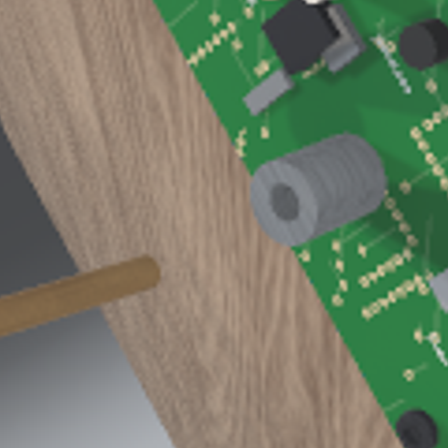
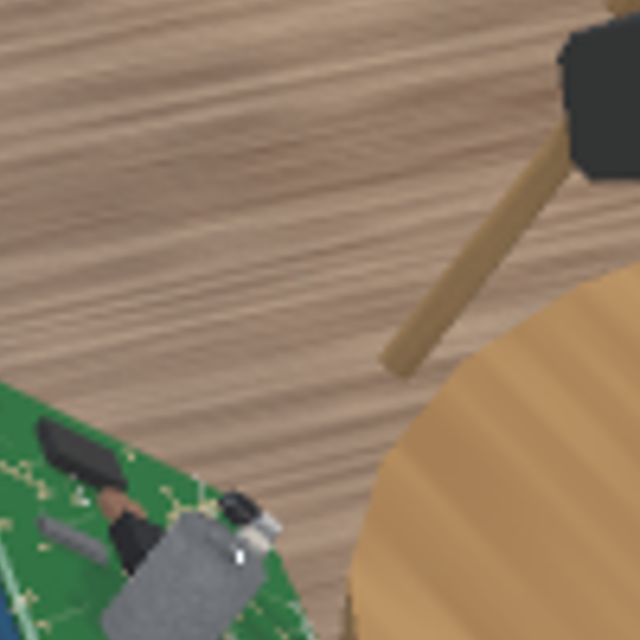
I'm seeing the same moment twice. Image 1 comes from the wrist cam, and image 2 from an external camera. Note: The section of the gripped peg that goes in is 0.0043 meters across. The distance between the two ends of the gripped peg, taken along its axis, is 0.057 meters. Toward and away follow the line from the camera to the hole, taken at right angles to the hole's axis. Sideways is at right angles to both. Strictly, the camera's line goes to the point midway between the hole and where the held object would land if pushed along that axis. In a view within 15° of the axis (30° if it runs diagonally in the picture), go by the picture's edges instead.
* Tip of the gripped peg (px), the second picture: (393, 369)
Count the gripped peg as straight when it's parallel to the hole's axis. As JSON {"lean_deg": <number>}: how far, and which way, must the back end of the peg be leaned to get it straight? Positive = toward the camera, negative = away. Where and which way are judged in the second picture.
{"lean_deg": 4.7}
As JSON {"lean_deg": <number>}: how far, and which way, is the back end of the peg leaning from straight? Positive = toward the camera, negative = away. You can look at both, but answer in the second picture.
{"lean_deg": -4.7}
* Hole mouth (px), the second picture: (223, 547)
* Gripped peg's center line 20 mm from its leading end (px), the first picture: (22, 310)
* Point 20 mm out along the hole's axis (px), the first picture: (180, 247)
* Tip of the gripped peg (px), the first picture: (148, 271)
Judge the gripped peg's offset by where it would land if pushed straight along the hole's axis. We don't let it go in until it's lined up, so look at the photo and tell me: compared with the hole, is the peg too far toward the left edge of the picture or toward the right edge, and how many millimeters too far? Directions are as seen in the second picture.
Toward the right edge, 2.4 mm
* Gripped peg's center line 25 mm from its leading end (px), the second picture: (536, 184)
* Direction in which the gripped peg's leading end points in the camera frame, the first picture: [0.65, -0.10, 0.75]
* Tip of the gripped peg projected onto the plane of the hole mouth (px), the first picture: (296, 208)
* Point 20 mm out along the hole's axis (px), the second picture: (331, 411)
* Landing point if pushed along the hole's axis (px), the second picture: (239, 561)
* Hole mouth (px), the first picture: (282, 203)
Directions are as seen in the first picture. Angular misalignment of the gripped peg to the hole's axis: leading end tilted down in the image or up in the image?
Down
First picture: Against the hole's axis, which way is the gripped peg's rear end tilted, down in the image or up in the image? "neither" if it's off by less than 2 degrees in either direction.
Up
